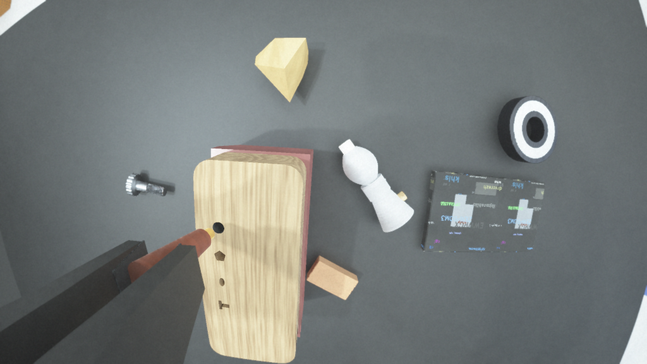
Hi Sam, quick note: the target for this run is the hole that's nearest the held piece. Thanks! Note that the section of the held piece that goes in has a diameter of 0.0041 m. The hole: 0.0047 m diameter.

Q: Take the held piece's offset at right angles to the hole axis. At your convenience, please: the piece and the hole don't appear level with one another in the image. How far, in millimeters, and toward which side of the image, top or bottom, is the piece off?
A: Toward the top, 1.0 mm
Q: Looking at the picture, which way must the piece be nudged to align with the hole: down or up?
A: Down
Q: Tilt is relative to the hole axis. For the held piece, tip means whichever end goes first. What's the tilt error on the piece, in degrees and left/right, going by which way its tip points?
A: 11° right
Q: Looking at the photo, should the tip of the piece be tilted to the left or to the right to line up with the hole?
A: To the left.
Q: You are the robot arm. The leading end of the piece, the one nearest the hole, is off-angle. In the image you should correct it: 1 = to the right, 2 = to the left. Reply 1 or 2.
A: 2
